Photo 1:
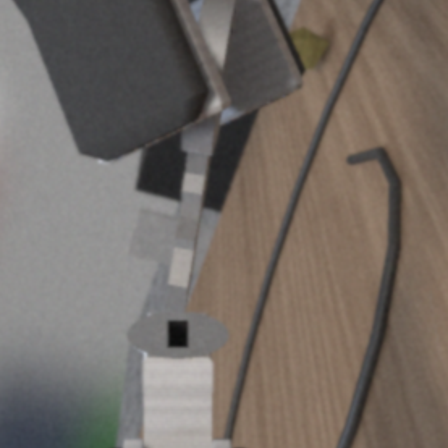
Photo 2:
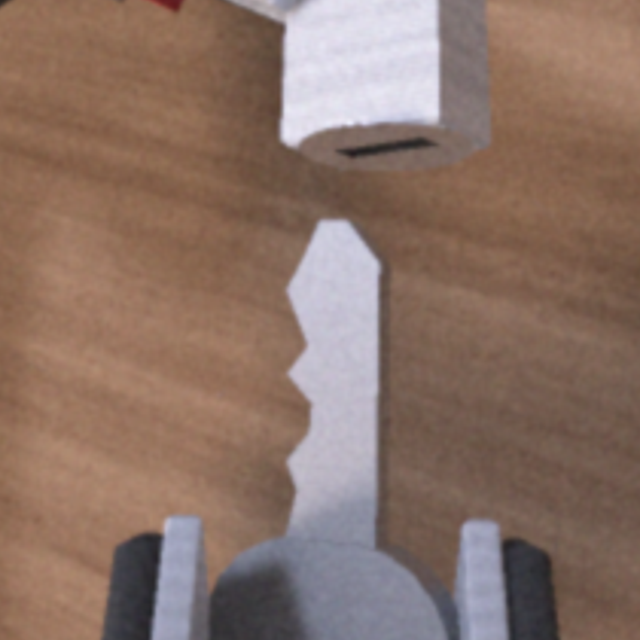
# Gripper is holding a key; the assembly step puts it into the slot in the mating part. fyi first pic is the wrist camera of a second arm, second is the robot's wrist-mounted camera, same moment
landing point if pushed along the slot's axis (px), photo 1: (176,348)
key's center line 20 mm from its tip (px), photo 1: (198,157)
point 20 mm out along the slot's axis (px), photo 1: (177,185)
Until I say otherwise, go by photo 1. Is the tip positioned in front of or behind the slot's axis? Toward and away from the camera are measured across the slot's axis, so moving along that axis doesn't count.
in front
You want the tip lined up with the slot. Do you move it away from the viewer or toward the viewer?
away
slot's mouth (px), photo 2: (386,147)
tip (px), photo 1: (176,308)
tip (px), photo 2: (340,222)
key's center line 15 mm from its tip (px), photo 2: (335,437)
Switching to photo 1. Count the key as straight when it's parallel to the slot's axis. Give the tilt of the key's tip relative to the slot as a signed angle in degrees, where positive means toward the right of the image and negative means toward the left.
-7.8°
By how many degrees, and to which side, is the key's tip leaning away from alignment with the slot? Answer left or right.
7.8 degrees, left
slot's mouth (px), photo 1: (177,333)
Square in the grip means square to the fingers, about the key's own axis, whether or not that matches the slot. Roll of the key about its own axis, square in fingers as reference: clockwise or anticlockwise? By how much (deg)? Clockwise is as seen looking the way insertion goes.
24.4° anticlockwise
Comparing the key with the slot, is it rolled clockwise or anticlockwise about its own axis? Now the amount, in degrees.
7.3° clockwise
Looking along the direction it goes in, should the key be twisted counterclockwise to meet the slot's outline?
Yes.
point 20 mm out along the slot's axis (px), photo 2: (386,432)
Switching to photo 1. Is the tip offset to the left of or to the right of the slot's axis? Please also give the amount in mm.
0.2 mm left
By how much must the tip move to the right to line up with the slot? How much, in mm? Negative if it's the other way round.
+0.2
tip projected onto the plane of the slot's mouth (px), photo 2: (341,153)
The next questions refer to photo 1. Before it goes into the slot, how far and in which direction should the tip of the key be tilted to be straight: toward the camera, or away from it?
5.3° toward the camera
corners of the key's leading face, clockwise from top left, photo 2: (320,221), (347,220), (359,222), (333,223)
